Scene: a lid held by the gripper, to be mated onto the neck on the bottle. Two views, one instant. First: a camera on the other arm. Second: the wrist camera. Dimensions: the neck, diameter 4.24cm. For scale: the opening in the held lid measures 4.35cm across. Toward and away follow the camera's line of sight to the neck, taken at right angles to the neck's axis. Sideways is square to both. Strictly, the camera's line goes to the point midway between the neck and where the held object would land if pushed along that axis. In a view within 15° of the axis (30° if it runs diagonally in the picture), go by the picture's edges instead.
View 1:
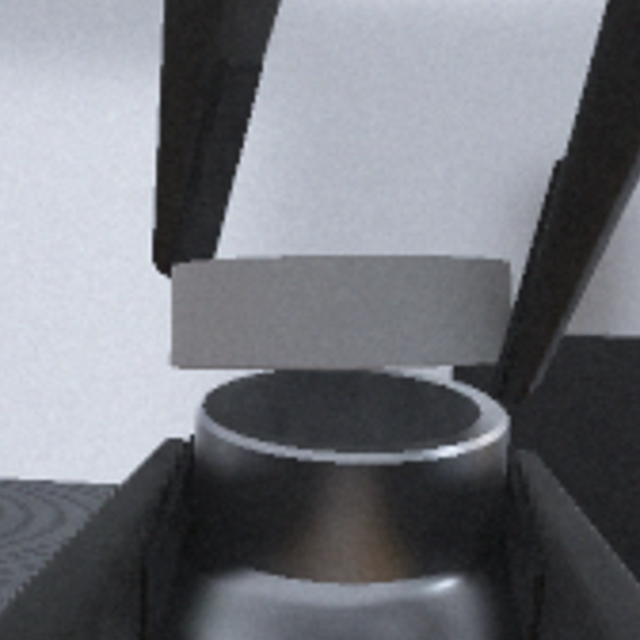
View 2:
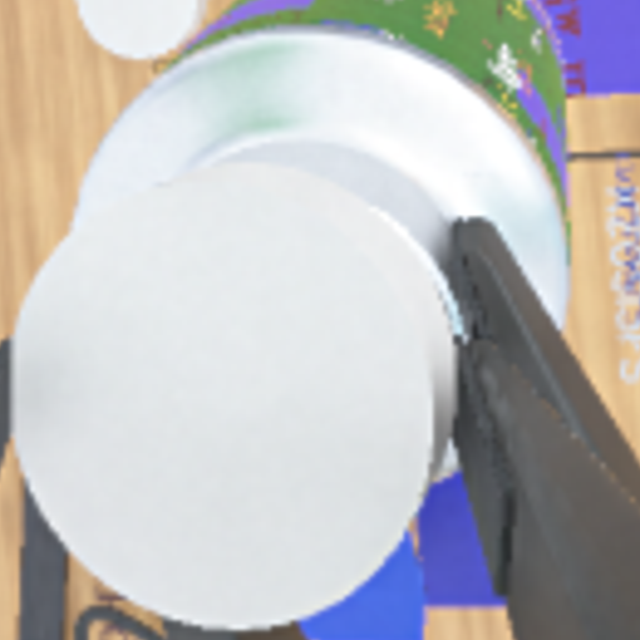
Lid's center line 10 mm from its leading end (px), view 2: [223, 395]
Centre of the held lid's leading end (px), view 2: [255, 368]
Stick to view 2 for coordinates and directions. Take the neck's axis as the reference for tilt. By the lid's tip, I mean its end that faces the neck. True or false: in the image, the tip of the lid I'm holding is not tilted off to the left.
True
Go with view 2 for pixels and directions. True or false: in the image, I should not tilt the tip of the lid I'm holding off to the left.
False
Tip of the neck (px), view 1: [354, 404]
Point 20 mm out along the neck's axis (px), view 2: [245, 446]
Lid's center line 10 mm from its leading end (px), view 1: [344, 290]
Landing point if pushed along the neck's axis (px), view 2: [264, 346]
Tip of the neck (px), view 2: [282, 355]
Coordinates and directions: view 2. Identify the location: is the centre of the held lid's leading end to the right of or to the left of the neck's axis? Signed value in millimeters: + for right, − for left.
-2.3
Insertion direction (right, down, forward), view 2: [0.11, -0.22, 0.97]
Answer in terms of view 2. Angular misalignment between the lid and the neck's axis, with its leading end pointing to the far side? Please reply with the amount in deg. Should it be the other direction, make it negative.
7
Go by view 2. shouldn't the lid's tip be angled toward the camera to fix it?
yes
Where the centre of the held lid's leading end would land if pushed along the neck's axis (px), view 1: [342, 400]
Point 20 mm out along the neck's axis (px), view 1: [362, 259]
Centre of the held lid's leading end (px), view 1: [344, 363]
